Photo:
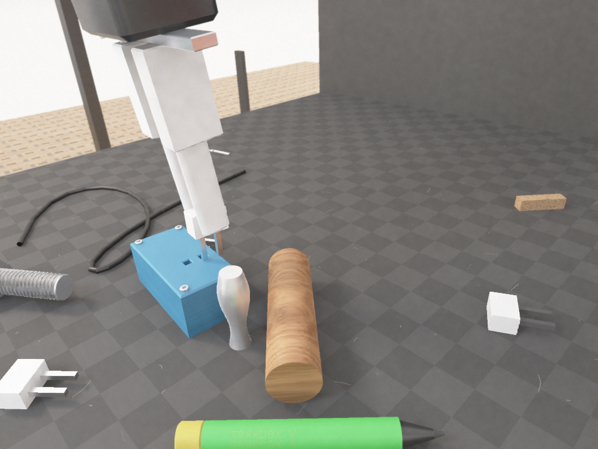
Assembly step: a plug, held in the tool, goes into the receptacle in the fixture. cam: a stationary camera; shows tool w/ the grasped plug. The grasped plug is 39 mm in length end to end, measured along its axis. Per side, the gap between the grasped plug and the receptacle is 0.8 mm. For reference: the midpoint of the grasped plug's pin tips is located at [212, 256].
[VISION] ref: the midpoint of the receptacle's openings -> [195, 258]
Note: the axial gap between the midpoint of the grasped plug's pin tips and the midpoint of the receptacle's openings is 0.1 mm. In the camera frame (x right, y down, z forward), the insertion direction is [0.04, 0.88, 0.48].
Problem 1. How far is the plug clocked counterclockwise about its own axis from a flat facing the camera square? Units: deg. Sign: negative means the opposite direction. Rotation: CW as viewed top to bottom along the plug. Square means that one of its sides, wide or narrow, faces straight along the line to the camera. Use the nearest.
23
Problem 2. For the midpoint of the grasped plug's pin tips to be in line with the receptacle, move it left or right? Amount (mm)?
12 mm left
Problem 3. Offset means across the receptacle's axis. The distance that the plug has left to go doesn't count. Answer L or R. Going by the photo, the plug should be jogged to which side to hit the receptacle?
L
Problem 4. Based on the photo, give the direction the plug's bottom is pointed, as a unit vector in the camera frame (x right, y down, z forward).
[0.04, 0.88, 0.48]
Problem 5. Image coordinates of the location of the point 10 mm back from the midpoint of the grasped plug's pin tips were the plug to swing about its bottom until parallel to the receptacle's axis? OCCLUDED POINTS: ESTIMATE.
[210, 244]
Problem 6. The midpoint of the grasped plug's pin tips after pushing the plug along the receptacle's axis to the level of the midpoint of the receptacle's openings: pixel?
[212, 256]
